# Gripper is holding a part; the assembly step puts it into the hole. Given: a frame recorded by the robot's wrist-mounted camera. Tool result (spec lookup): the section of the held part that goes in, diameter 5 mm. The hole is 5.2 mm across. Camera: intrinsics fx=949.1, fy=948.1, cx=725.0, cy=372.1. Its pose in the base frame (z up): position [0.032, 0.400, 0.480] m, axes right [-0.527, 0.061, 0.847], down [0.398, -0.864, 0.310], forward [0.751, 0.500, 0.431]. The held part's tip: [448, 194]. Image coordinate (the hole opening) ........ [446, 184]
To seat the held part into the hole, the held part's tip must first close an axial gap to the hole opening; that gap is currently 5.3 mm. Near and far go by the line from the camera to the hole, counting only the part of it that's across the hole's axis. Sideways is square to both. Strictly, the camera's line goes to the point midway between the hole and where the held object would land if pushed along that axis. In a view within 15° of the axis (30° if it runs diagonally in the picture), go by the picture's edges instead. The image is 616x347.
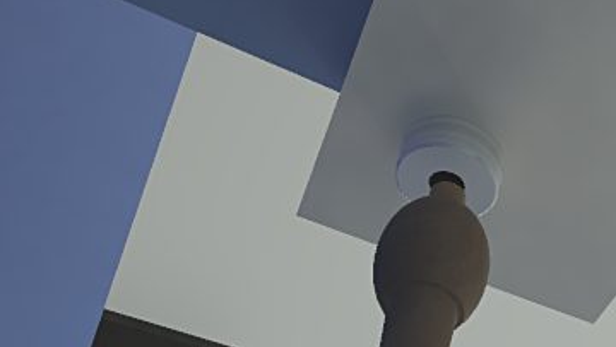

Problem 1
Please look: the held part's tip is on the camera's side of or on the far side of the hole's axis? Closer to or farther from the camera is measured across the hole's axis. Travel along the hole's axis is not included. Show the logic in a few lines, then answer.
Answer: Leading end at [448, 194], hole at [446, 184]
Gap along the axis ≈ 5.3 mm
Pushed straight in, it lands at [453, 170]
Its miss has a component of 15.5 px towards the camera
Scale that way ≈ 5.06 px/mm
Offset = 15.5 / 5.06 = 3.1 mm
Final answer: Camera's side
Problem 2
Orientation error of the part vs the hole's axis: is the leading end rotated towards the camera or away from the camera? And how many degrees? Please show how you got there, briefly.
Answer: If it were straight, the part would be seen about 43° from end-on
It's seen about 40° from end-on
Its rear end leans 43 - 40 = 3° towards the camera, so its leading end points away from the camera
Final answer: Away, 3 degrees
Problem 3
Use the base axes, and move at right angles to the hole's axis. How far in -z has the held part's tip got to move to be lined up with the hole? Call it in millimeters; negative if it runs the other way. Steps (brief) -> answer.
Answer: Move right ≈ -0.5 mm, along [-0.17, 0.03, 0.99]
Move away from the camera ≈ 3.1 mm, along [0.97, -0.16, 0.17]
z: -0.5 × 0.99 + 3.1 × 0.17 = 0.0 mm
Final answer: 0.0
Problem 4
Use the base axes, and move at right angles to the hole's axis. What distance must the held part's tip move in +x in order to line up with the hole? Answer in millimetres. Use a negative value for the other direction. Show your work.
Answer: Move right ≈ -0.5 mm, along [-0.17, 0.03, 0.99]
Move away from the camera ≈ 3.1 mm, along [0.97, -0.16, 0.17]
x: -0.5 × -0.17 + 3.1 × 0.97 = 3.1 mm
Final answer: 3.1
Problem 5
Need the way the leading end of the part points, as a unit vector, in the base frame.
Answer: [0.22, 0.98, 0.00]
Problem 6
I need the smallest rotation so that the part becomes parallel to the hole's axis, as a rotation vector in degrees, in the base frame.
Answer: [0, 0, 3]
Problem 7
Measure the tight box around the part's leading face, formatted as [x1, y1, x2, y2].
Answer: [430, 180, 466, 208]
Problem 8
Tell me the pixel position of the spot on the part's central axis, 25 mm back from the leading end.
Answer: [420, 321]
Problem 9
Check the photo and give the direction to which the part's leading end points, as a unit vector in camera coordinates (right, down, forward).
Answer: [-0.05, -0.75, 0.65]
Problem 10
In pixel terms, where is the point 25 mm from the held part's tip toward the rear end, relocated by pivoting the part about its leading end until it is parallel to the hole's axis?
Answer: [417, 328]
